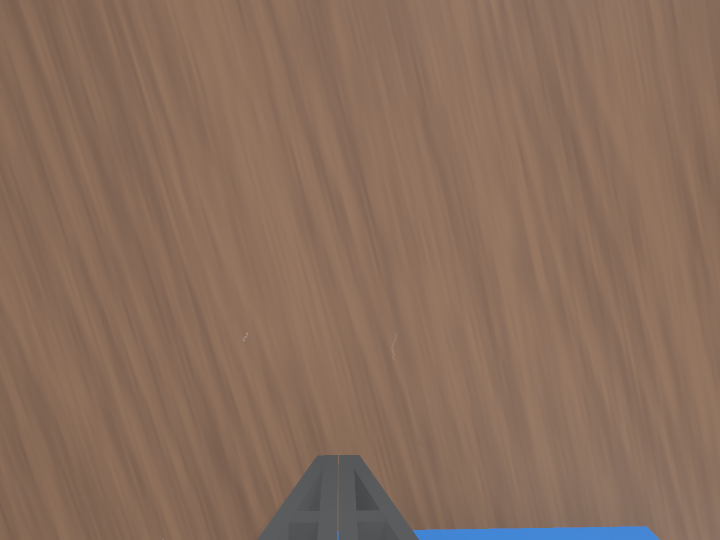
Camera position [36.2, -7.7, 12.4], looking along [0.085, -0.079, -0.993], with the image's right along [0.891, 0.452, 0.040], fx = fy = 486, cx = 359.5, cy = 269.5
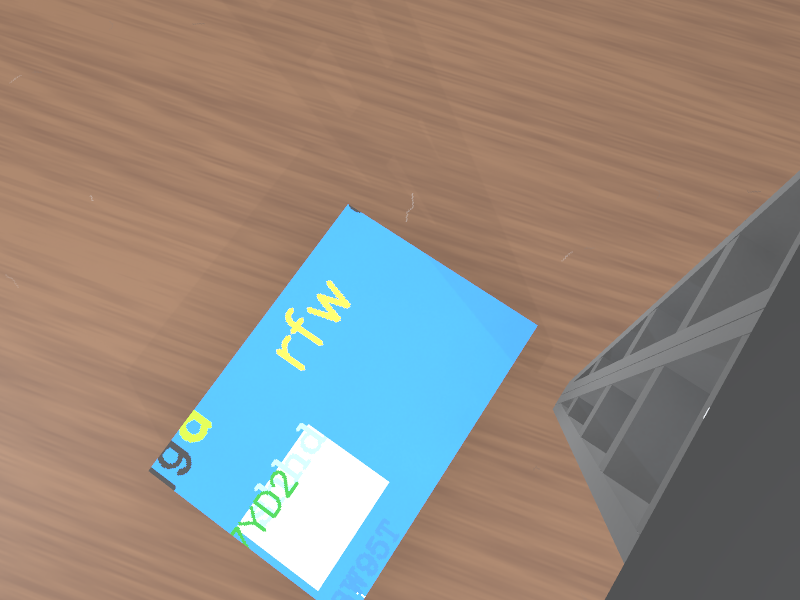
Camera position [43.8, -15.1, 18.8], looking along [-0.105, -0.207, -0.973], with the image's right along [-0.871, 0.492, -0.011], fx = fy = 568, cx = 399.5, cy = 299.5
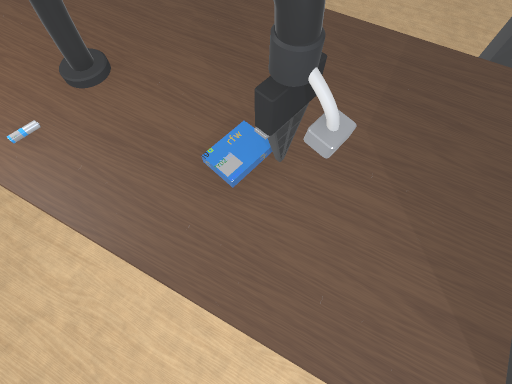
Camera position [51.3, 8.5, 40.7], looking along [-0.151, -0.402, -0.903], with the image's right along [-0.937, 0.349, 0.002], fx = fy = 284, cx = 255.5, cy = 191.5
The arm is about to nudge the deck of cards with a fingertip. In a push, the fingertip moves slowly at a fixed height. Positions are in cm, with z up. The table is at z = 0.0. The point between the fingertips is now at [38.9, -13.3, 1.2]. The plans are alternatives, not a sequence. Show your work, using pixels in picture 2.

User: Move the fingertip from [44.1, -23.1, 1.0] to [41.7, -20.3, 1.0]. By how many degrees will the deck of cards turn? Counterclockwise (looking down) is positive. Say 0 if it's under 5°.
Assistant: Center of mass: [351, 398]
Path: [282, 224] to [385, 260]
Looking along the push, its line passes 4.6 cm left of the center of mass.
Pushing on the left turns it clockwise.
Answer: -19

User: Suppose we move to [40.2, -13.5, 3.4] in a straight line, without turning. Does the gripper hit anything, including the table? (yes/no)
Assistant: Path of the gripper's tip: [575, 404] to [554, 419]
Height above the table: 1.2 cm to 3.4 cm
Nothing is in the way.
Answer: no
